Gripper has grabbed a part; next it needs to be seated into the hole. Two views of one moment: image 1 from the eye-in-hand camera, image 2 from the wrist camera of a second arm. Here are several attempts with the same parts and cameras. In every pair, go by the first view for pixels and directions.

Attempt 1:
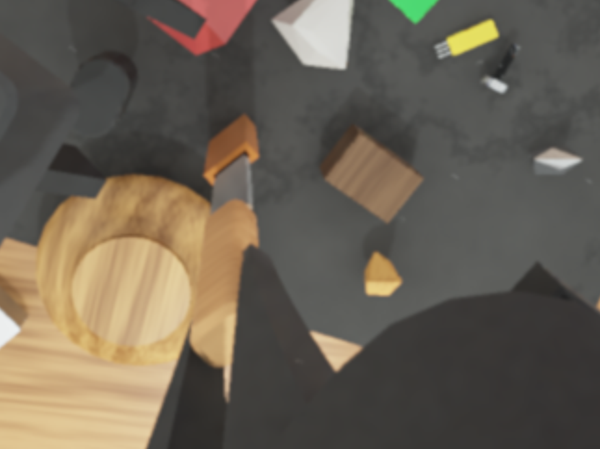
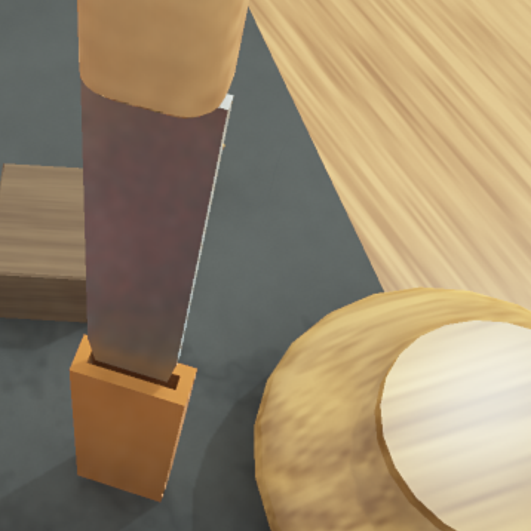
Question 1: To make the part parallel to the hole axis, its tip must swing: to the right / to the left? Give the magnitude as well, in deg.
0°
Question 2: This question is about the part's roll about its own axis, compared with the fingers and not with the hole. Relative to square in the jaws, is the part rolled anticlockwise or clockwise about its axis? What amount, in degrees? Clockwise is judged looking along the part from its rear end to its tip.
clockwise, 14°
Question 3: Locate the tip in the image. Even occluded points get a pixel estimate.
[231, 165]
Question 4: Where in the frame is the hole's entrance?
[231, 165]

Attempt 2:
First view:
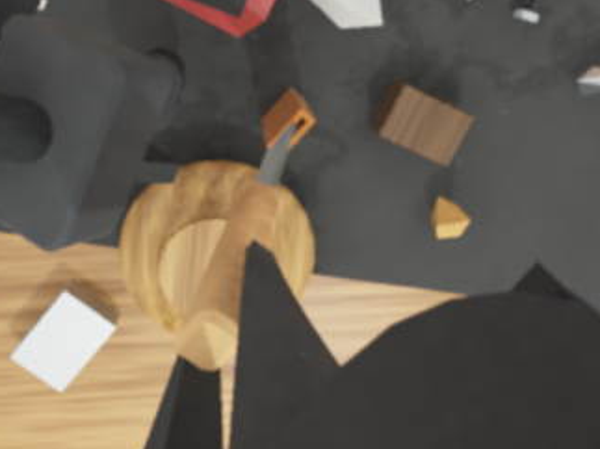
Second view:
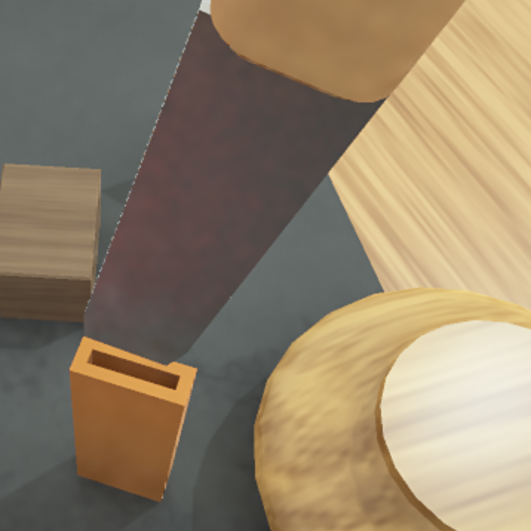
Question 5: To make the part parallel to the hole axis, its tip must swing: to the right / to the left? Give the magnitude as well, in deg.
left, 11°
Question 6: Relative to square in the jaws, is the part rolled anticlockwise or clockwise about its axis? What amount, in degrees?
0°
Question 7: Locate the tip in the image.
[282, 134]
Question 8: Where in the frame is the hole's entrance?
[291, 134]
